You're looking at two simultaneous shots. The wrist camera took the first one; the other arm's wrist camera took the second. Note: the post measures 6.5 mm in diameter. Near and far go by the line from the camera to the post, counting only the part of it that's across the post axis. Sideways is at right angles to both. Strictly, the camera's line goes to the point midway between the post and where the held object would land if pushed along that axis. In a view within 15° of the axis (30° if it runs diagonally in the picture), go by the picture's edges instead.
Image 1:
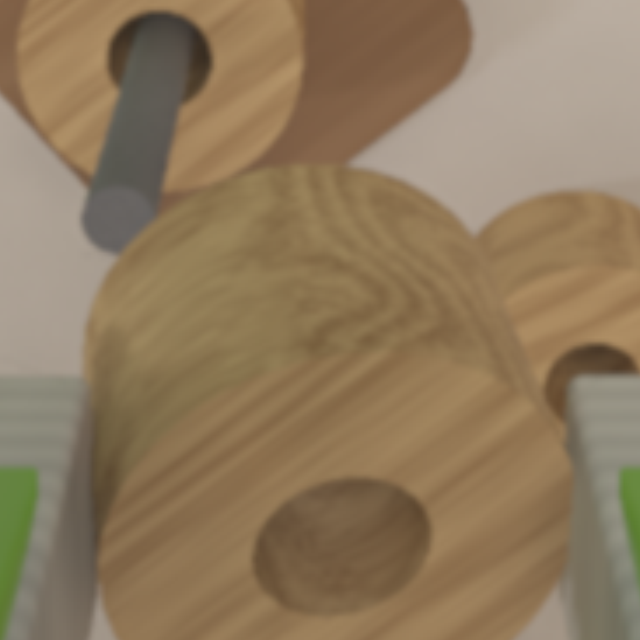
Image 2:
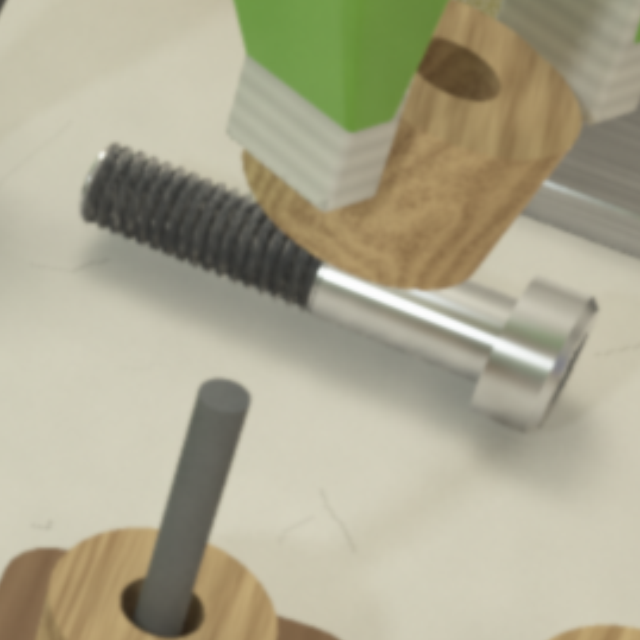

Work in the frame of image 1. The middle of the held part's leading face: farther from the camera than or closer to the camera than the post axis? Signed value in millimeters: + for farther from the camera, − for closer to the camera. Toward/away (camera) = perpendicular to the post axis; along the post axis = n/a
-4.4
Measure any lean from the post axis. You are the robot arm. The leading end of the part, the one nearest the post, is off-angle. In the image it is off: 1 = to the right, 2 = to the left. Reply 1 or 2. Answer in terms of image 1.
2
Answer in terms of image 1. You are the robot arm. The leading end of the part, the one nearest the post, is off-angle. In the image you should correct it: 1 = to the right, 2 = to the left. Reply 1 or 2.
1
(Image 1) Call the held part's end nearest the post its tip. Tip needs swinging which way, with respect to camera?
Away from the camera.
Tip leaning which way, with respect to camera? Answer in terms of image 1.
Toward the camera.
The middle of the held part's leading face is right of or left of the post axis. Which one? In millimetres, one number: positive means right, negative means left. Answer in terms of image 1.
15.2
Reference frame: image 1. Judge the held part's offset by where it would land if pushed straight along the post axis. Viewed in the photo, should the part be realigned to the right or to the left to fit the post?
Left
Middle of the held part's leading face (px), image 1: (292, 338)
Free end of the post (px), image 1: (118, 220)
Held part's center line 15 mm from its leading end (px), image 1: (327, 483)
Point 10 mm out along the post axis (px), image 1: (104, 274)
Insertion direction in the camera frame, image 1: [0.00, -0.26, 0.97]
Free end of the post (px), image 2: (224, 395)
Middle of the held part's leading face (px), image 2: (361, 201)
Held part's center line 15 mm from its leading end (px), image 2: (426, 106)
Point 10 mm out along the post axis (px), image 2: (242, 334)
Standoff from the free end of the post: 23.9 mm
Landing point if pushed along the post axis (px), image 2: (312, 351)
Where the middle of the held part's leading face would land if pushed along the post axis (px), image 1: (298, 200)
